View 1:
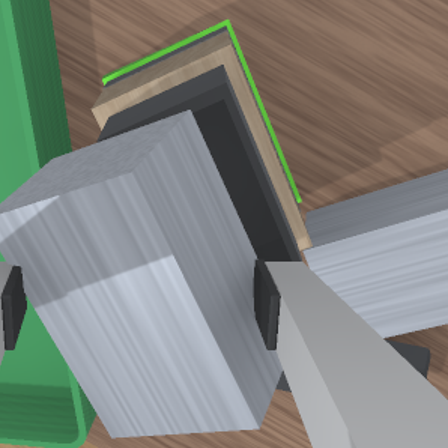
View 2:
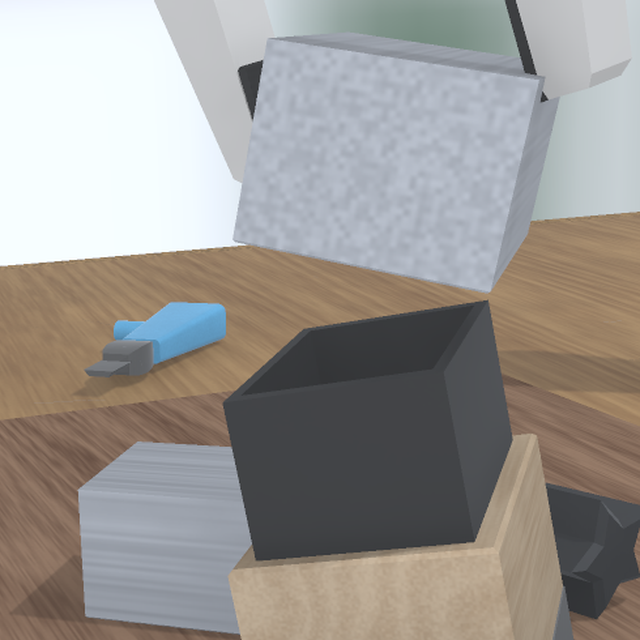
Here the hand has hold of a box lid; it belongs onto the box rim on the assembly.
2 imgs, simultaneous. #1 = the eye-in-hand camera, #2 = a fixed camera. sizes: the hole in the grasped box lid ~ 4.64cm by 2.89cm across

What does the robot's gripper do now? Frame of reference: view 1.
Swing the box lid's back end 19° to the right and 10° nearer to the camera, pivoting on its leading end. Shift the box lid 6.1 mm to the right and 2.2 mm nearer to the camera. Then guide it straight on.

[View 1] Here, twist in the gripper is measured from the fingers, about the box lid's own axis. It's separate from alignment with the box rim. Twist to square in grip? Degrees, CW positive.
+29°

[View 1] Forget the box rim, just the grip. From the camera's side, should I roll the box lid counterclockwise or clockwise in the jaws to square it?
clockwise
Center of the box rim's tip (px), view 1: (205, 212)
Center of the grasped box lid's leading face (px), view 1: (173, 248)
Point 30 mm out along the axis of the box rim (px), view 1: (207, 274)
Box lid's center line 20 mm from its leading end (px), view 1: (131, 308)
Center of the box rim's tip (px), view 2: (364, 347)
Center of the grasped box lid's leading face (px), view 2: (391, 238)
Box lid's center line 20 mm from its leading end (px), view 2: (423, 87)
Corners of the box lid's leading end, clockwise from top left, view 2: (232, 241), (317, 196), (527, 236), (489, 294)
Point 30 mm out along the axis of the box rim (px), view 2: (323, 131)
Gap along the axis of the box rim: 14.2 mm
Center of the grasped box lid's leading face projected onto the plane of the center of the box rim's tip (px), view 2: (411, 341)
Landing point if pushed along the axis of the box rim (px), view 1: (175, 221)

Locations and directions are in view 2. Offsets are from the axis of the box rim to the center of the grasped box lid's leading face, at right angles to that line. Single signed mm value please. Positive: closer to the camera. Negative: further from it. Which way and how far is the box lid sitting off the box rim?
1.9

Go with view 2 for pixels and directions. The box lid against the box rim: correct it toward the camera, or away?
away
